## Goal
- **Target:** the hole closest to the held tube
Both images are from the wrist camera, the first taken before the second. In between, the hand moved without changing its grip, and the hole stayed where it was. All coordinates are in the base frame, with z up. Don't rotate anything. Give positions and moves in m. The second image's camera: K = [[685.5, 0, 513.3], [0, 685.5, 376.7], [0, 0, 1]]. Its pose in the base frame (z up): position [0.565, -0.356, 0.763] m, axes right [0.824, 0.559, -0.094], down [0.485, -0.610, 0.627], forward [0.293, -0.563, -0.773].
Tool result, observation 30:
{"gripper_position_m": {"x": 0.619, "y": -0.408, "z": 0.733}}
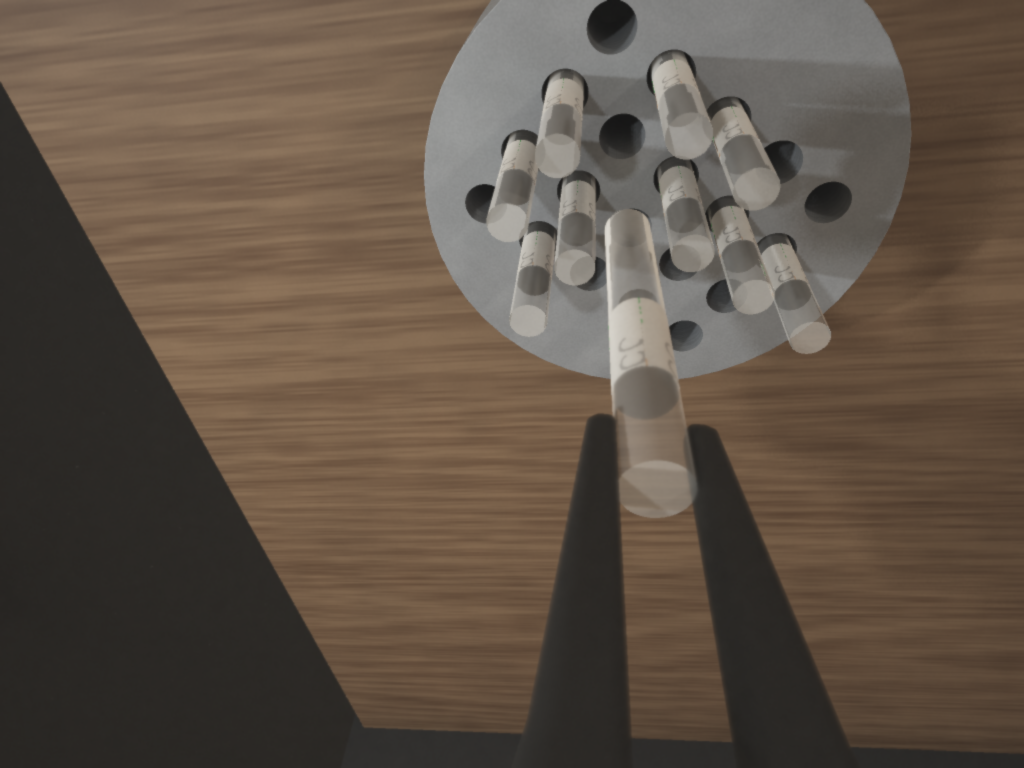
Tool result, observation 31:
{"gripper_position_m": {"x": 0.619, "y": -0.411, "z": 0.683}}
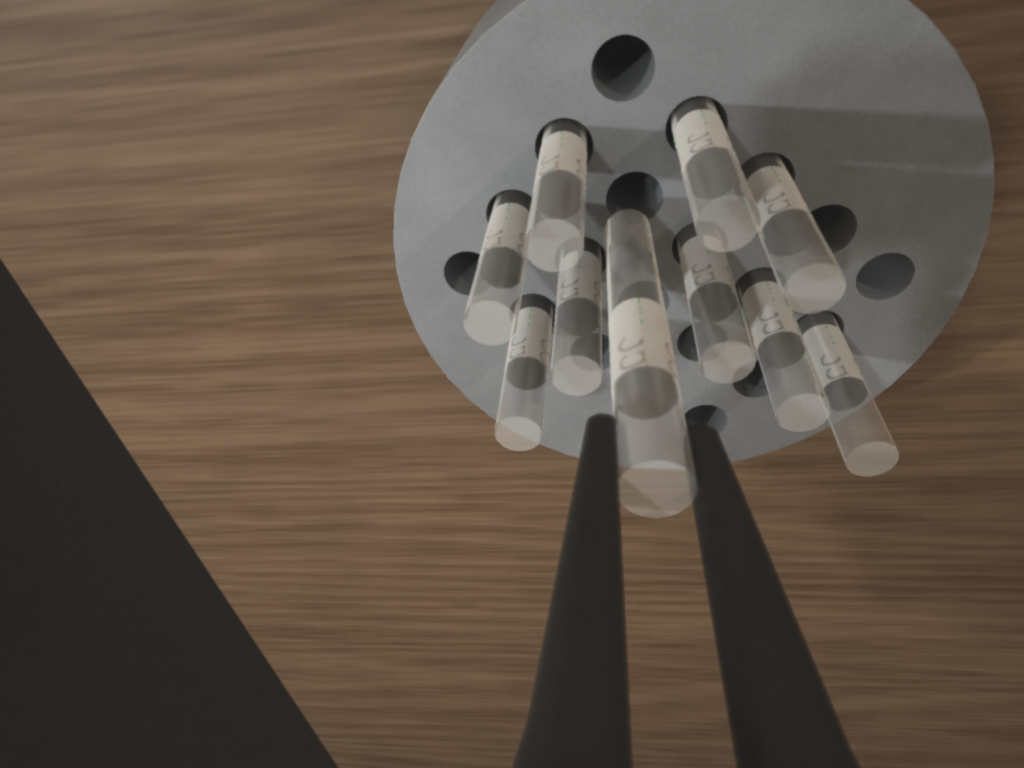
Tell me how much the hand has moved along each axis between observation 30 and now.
{"x": 0.000, "y": -0.003, "z": -0.050}

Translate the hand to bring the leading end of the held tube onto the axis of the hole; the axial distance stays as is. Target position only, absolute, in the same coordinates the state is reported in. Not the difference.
{"x": 0.618, "y": -0.407, "z": 0.683}

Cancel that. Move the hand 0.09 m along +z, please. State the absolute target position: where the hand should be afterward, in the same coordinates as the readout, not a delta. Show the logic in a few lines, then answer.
Now at {"x": 0.619, "y": -0.411, "z": 0.683}
Move by {"x": 0.000, "y": 0.000, "z": 0.090}
x: 0.619 + 0.000 = 0.619
y: -0.411 + 0.000 = -0.411
z: 0.683 + 0.090 = 0.773
=> {"x": 0.619, "y": -0.411, "z": 0.773}
